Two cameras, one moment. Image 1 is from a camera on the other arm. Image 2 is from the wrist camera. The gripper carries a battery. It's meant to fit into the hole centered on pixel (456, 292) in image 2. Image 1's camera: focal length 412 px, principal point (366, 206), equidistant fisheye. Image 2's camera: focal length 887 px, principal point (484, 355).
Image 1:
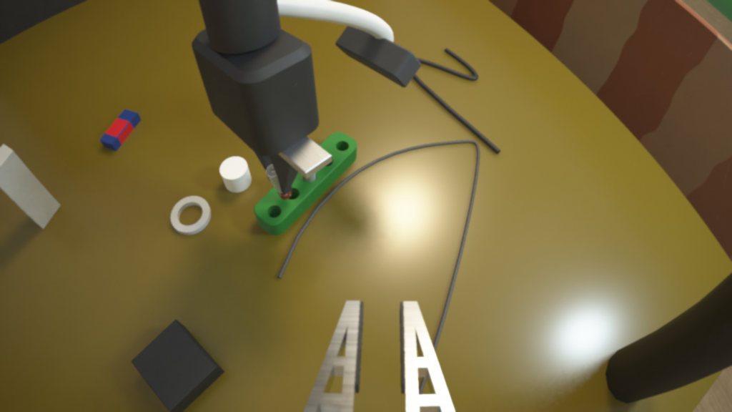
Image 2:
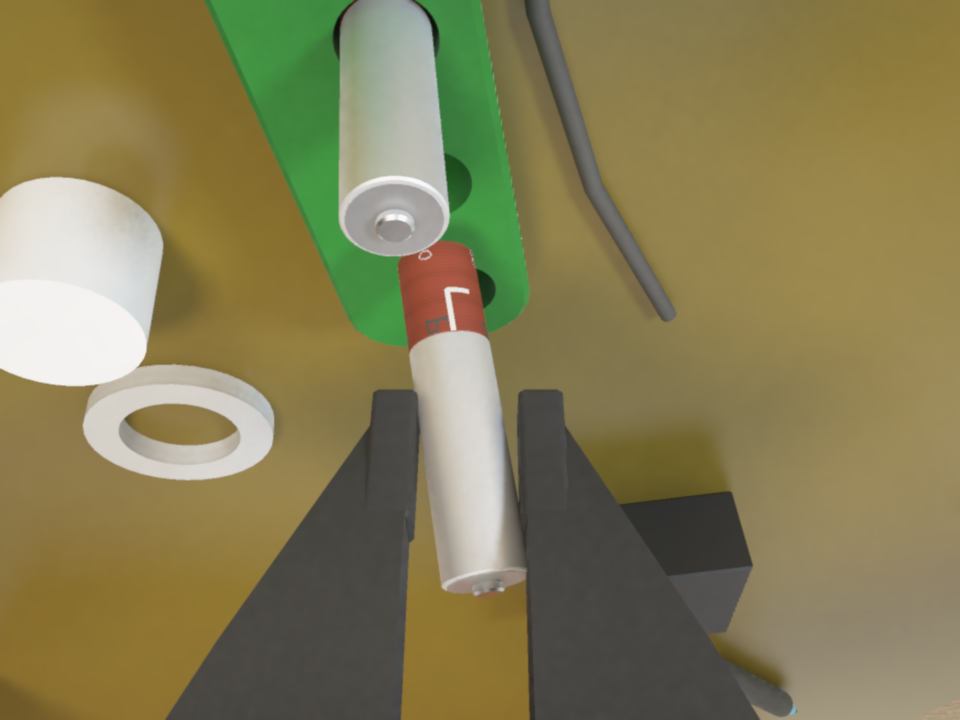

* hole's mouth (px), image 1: (274, 211)
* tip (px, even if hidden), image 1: (285, 193)
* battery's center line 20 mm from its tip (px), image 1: (280, 183)
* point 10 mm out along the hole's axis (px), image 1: (272, 205)
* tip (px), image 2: (435, 260)
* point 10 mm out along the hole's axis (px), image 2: (461, 343)
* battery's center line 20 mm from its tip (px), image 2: (456, 393)
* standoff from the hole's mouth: 7 mm
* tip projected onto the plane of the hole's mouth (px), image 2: (432, 222)
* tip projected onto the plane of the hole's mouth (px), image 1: (286, 198)
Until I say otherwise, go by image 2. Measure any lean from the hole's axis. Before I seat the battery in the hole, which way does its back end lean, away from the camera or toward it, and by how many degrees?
Away from the camera, by 11 degrees.
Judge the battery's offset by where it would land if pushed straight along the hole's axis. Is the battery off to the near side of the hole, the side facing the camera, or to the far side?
near
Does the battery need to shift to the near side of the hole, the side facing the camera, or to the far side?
far
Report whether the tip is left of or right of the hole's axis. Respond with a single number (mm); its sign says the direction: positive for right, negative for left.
-3
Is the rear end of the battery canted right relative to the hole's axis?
yes
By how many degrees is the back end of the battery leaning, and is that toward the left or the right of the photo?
4°, toward the right.
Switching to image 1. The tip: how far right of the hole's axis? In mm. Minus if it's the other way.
+12
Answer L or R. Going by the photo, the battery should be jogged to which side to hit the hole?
L
